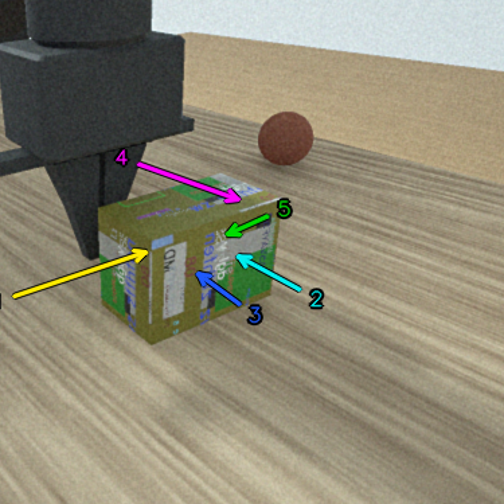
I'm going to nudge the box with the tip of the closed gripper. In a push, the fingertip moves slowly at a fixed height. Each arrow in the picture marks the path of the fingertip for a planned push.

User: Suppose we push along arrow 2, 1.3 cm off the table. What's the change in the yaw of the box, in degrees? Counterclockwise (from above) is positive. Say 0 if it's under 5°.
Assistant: 29
